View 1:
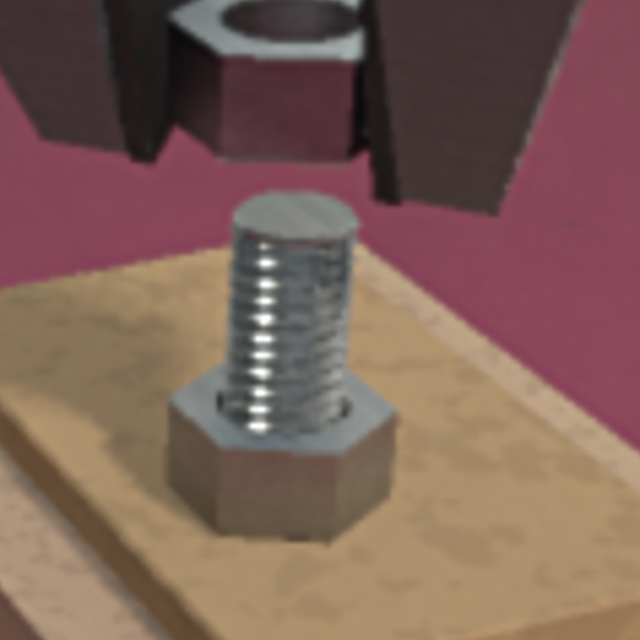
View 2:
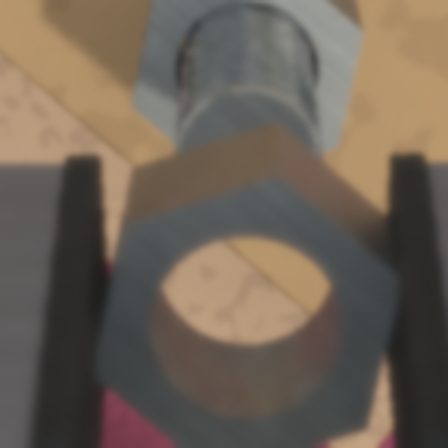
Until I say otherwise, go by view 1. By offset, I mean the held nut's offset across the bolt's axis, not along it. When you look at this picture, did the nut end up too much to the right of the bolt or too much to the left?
left
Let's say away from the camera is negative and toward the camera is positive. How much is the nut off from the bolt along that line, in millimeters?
+2 mm
